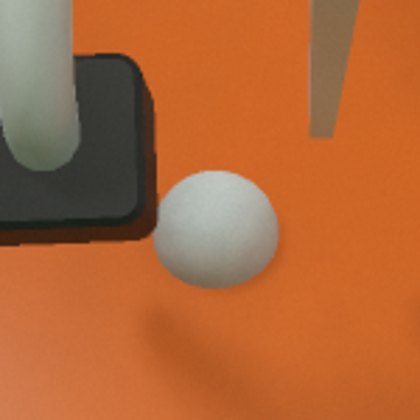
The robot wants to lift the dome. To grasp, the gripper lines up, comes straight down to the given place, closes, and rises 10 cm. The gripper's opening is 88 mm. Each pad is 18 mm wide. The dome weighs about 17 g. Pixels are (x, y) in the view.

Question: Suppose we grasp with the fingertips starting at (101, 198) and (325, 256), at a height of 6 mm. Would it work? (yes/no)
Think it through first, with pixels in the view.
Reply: Way in: clear.
The fingers overlap it by 18 mm from their tips.
Width at the pads: 44 mm
Once gripped, the pads press on it about 15° from head-on.
Weight: about 17 g
Center of mass: (214, 221), 1 mm horizontally from the middle of where it's gripped
The pads can hold that.
Answer: yes
